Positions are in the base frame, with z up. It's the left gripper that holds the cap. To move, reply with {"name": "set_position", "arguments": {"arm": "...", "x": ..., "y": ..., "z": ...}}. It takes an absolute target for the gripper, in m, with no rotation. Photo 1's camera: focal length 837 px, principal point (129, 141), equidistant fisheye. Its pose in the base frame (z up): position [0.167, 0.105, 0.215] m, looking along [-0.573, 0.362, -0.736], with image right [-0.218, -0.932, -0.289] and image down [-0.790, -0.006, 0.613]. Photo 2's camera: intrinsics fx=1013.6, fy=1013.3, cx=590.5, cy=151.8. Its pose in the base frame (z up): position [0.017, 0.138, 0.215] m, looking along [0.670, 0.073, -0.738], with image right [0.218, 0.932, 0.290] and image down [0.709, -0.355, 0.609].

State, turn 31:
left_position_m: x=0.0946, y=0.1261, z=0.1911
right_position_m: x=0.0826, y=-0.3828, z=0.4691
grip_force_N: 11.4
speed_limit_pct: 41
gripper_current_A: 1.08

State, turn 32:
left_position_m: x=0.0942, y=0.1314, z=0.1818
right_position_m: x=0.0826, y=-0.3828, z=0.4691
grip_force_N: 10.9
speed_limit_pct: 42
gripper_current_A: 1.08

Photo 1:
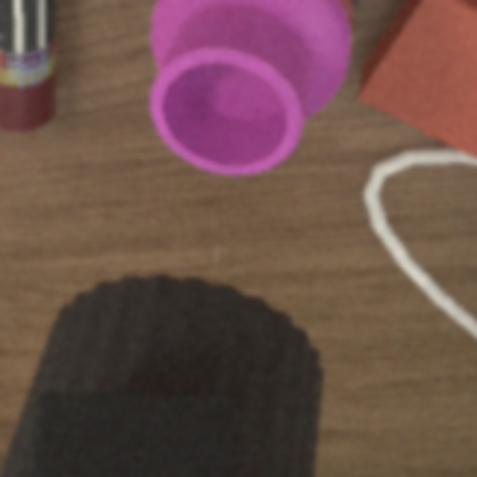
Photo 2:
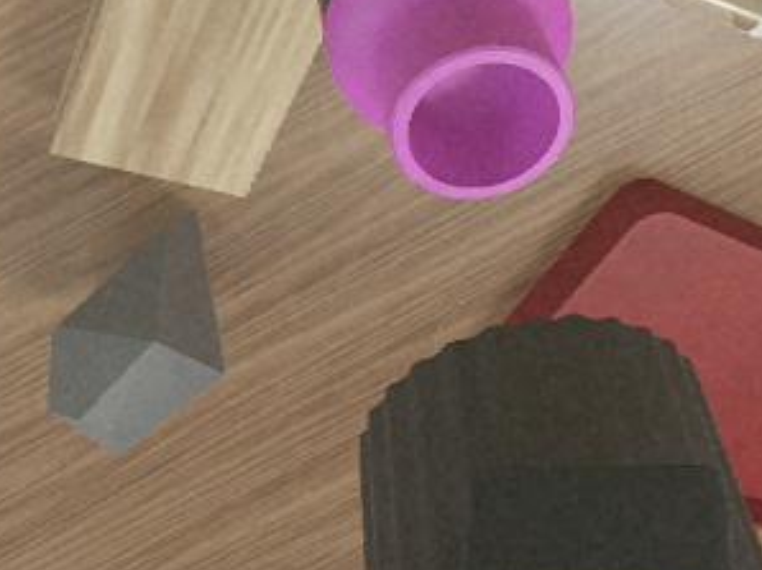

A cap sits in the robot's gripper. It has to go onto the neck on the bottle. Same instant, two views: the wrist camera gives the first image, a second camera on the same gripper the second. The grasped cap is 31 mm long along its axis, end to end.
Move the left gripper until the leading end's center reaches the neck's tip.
{"name": "set_position", "arguments": {"arm": "left", "x": 0.0957, "y": 0.1363, "z": 0.1371}}
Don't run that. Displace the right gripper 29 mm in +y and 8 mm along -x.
{"name": "set_position", "arguments": {"arm": "right", "x": 0.0746, "y": -0.3538, "z": 0.4691}}
